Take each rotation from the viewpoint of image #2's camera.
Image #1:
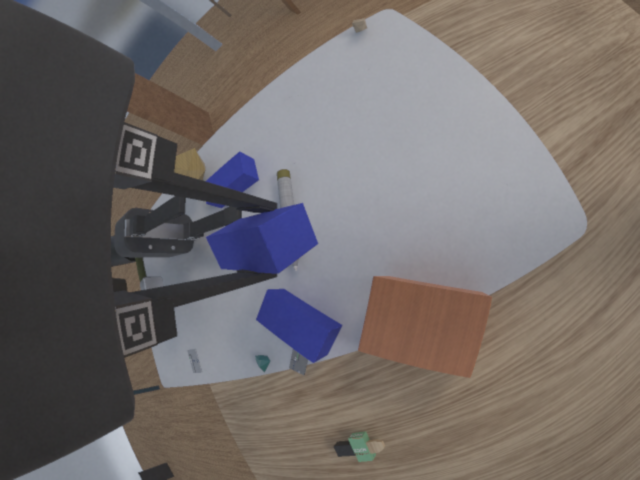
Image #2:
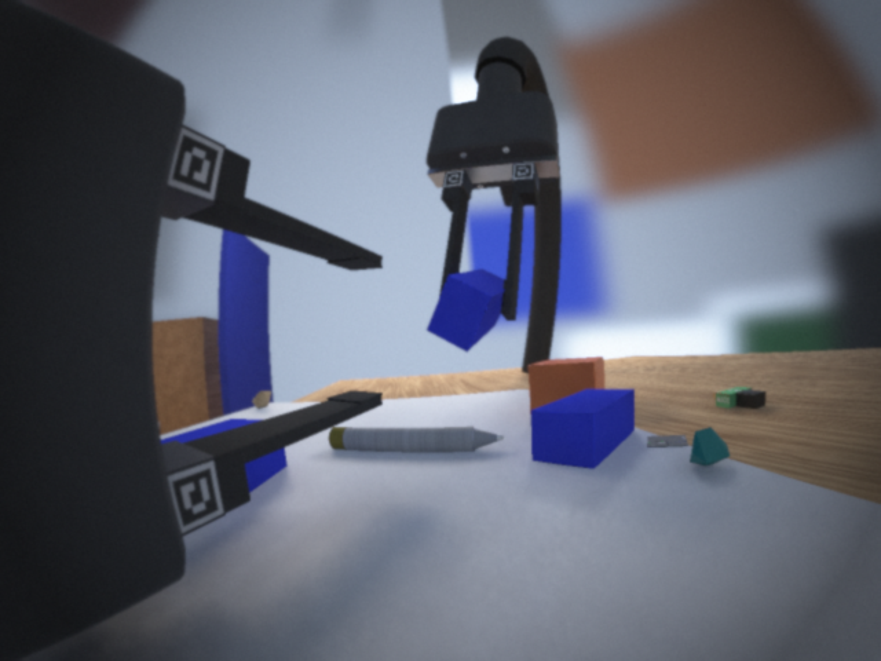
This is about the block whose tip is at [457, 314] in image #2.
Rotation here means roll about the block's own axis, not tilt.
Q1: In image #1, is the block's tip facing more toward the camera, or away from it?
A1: away

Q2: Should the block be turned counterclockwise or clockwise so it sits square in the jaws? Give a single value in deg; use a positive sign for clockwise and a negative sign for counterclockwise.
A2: -26

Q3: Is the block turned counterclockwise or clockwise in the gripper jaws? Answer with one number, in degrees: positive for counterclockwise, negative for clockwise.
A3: -26
